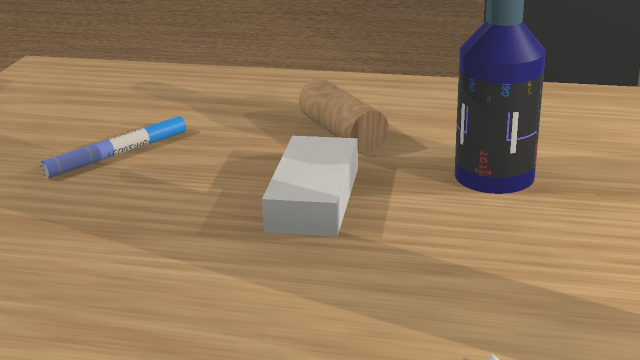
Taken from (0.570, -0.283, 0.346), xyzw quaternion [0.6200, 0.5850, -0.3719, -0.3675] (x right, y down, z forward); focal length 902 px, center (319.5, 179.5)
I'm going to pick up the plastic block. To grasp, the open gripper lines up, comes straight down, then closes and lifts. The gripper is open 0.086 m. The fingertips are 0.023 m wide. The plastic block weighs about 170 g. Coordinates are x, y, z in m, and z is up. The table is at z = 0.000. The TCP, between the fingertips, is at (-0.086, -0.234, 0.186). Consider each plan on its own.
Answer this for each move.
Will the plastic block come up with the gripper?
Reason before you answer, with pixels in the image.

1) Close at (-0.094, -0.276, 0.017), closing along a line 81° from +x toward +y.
Open fingertips: (257, 169) and (361, 171)
Their height above the table: 0.017 m
Way in: clear.
The fingers overlap it by 0.012 m from their tips.
Width at the pads: 0.056 m
Once gripped, the pads press on it head-on.
Weight: about 170 g
Center of mass: (313, 182), 0.016 m horizontally from the middle of where it's gripped
The pads can hold that.
Answer: Yes

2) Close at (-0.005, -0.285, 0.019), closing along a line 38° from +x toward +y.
Open fingertips: (264, 202) and (338, 245)
Their height above the table: 0.019 m
Way in: a finger hits the plastic block at (266, 190).
Answer: No

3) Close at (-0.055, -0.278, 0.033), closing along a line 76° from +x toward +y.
Open fingertips: (253, 171) and (361, 178)
Their height above the table: 0.033 m
Way in: clear.
Between the pads: nothing. They close 0.004 m short of it.
Answer: No

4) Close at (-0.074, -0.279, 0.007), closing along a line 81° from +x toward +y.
Open fingertips: (254, 191) and (359, 194)
Their height above the table: 0.007 m
Way in: clear.
The fingers overlap it by 0.021 m from their tips.
Width at the pads: 0.056 m
Once gripped, the pads press on it head-on.
Weight: about 170 g
Center of mass: (313, 182), 0.005 m horizontally from the middle of where it's gripped
The pads can hold that.
Answer: Yes

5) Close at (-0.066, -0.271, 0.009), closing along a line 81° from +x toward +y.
Open fingertips: (263, 193) and (370, 196)
Their height above the table: 0.009 m
Way in: clear.
The fingers overlap it by 0.020 m from their tips.
Width at the pads: 0.056 m
Once gripped, the pads press on it head-on.
Weight: about 170 g
Center of mass: (313, 182), 0.011 m horizontally from the middle of where it's gripped
The pads can hold that.
Answer: Yes
